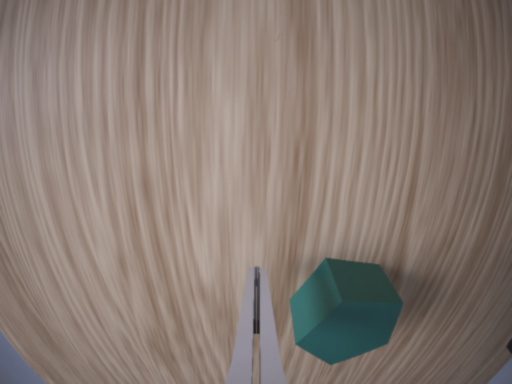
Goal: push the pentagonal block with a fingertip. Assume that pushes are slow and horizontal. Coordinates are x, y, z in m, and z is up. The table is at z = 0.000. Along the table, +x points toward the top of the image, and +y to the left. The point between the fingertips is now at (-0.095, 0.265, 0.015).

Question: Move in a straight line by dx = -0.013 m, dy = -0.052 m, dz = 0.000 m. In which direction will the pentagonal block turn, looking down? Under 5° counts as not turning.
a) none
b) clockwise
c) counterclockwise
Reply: b

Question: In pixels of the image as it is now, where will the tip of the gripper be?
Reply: (357, 289)

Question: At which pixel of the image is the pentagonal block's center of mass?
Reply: (345, 312)
